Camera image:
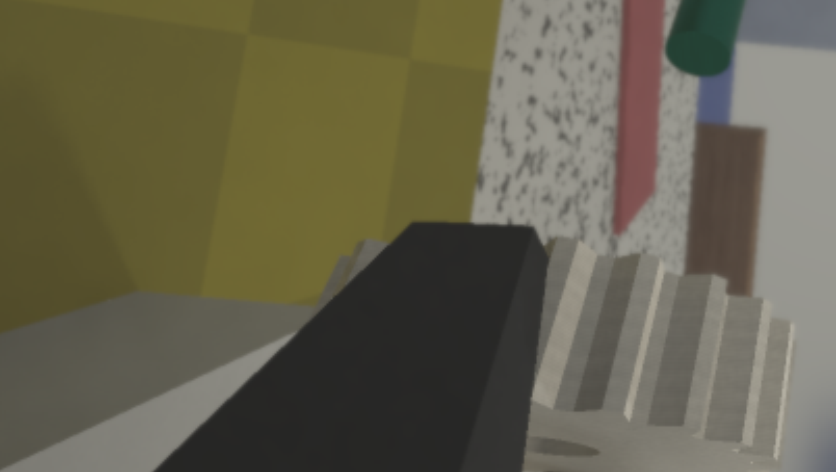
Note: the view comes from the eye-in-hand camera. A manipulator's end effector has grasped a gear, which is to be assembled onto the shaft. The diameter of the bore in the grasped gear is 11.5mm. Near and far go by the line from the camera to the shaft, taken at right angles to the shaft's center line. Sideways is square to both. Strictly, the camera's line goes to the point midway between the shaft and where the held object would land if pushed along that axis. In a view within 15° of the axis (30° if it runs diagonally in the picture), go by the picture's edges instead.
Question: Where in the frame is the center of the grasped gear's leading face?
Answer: (580, 316)
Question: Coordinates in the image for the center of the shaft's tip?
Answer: (697, 55)
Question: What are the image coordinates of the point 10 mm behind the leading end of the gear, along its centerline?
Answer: (553, 411)
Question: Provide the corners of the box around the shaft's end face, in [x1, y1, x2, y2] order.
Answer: [664, 31, 730, 77]
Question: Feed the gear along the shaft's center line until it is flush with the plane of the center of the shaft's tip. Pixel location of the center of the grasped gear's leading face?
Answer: (666, 54)
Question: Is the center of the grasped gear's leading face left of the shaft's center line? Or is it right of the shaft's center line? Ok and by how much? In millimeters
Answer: left, 4.3 mm
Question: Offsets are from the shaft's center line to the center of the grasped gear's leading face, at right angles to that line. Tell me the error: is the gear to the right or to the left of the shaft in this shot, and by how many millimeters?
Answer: To the left, 4.3 millimeters
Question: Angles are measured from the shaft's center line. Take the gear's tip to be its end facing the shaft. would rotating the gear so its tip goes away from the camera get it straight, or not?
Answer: yes
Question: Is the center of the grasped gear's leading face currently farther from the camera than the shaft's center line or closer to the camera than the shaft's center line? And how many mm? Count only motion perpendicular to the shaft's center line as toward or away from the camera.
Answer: farther, 1.9 mm
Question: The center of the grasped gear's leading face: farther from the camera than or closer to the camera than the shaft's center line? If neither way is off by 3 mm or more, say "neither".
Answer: neither
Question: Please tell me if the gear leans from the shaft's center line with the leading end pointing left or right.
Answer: left
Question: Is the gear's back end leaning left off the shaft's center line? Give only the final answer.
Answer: no
